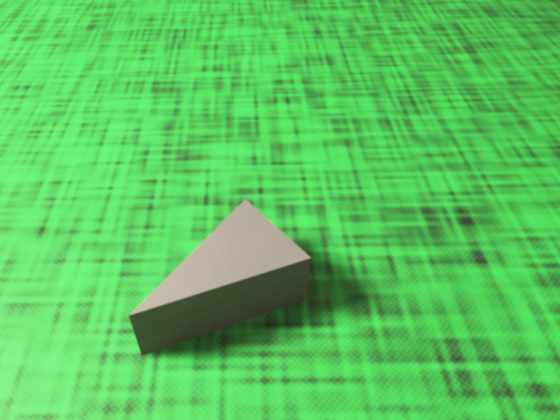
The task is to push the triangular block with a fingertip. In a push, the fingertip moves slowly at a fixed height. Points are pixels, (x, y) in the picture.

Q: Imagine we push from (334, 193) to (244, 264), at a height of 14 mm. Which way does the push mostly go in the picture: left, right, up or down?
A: left

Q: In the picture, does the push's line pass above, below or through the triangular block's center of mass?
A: Through it

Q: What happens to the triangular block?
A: It slides along with almost no turn.
